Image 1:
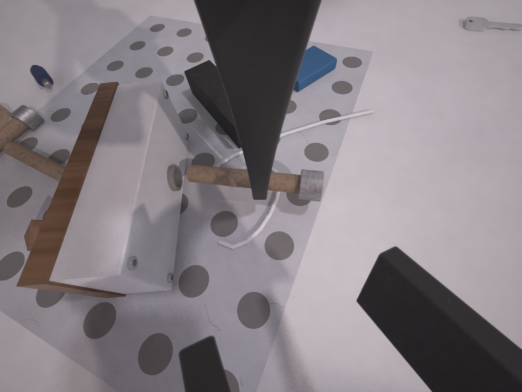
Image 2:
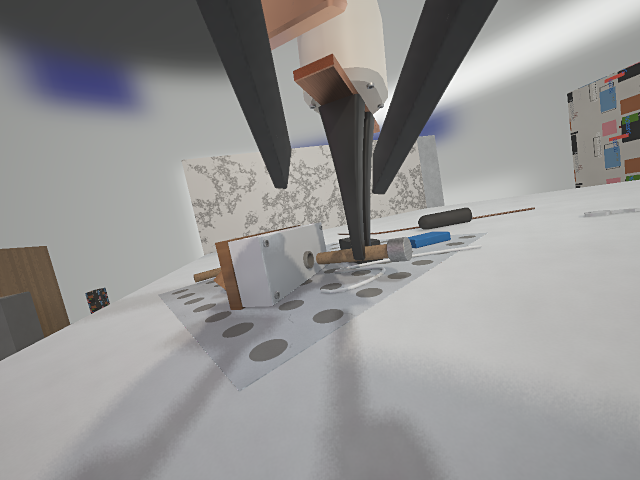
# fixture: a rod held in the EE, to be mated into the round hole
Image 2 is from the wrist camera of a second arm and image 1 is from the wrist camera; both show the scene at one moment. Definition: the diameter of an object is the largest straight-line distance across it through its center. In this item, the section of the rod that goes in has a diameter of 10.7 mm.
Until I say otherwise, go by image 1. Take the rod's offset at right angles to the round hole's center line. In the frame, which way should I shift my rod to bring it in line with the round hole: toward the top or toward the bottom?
bottom
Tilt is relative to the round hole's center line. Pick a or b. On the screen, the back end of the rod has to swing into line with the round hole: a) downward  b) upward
b
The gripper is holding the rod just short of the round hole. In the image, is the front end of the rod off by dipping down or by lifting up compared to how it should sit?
up
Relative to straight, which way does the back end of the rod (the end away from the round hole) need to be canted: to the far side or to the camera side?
Far side
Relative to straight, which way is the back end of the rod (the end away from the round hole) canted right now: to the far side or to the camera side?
Camera side
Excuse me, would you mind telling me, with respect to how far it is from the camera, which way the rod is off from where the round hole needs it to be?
Too far from the camera
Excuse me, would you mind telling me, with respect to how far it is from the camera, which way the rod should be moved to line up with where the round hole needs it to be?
Nearer the camera
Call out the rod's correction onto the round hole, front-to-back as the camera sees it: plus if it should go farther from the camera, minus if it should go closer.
-2.5 mm
